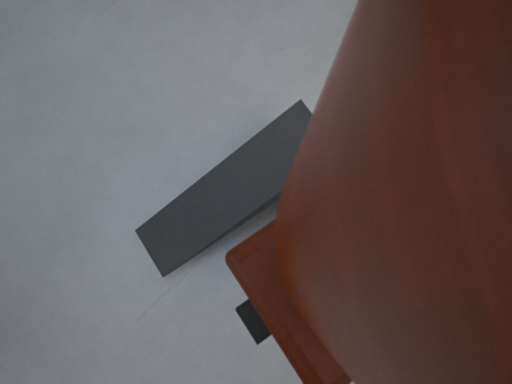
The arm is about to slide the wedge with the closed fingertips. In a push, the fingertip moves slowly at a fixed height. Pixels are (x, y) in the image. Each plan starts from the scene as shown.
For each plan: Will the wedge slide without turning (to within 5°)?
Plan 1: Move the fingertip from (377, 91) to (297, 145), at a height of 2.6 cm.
Yes
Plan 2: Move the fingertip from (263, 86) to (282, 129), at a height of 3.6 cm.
No
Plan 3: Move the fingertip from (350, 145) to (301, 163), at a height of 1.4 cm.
Yes
